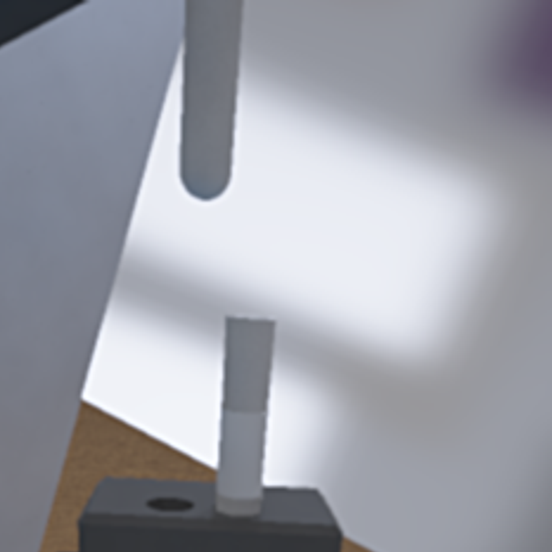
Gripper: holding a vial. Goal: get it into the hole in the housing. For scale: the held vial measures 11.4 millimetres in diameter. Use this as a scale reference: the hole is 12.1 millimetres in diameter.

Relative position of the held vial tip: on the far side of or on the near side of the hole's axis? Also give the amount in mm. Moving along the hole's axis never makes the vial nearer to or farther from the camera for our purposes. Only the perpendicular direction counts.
2.6 mm to the far side
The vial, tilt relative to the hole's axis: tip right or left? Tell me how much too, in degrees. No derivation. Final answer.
1° left
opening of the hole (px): x=170, y=504
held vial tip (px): x=203, y=200
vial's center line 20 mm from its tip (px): x=209, y=89
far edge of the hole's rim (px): x=170, y=497
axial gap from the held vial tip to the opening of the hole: 67.8 mm
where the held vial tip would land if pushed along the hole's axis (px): x=191, y=502
